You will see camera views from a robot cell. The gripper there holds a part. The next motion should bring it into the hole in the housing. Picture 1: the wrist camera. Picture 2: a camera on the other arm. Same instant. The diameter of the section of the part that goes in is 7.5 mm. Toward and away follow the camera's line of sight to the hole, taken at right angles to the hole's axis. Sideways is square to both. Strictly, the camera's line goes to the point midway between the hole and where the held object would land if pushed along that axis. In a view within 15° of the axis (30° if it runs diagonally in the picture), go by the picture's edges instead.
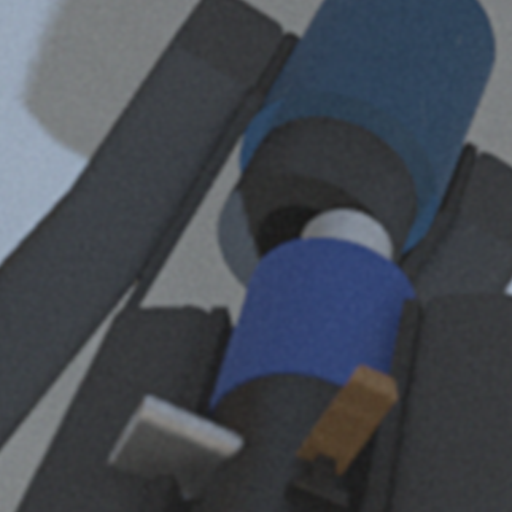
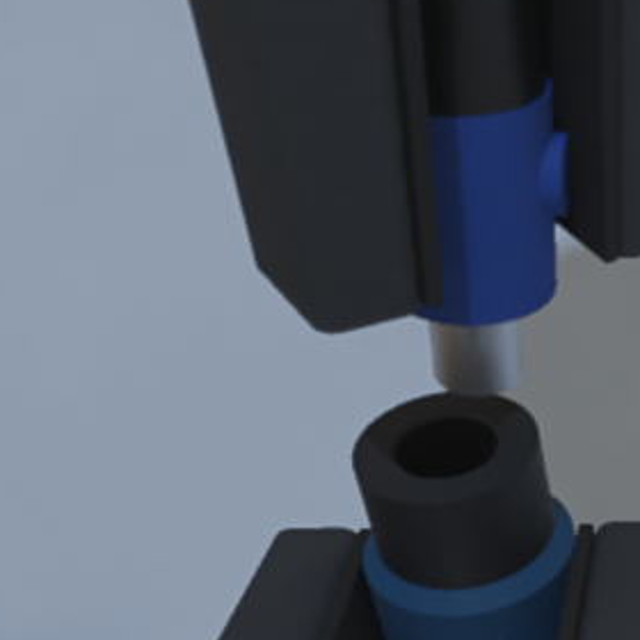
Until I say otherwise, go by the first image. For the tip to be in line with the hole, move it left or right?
left
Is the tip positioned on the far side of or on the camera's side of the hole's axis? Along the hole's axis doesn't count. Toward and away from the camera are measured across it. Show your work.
The first image: tip at (347, 245), hole at (304, 249)
The second image: tip at (478, 373), hole at (446, 444)
Let g be the gap along the axis, d the offset away from the first image's camera, and s the offset to the right in the first image
s ≈ 3.1 mm
In the first image it looks -1.8 mm out along the axis: 0.64 g + 0.77 d - 0.01 s = -1.8
In the second image it looks 5.3 mm out along the axis: 0.81 g - 0.58 d - 0.11 s = 5.3
Solving: g = 3.3 mm, d = -5.1 mm
=> camera's side
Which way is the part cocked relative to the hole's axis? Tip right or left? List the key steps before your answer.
Tip at (347, 245)
30 mm back along its center line: (288, 489)
If it were straight, that would be at (236, 486)
The difference has a component of 47.7 px right
At about 14.42 px/mm, that's 47.7 / 14.42 = 3.3 mm
Its back end leans asin(3.3 / 30) = 6° that way, so its tip points left
=> left
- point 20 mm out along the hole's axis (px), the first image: (232, 395)
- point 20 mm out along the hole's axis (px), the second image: (394, 230)
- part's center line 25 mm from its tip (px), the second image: (457, 82)
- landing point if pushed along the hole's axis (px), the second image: (485, 405)
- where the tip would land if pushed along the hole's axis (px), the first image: (357, 223)
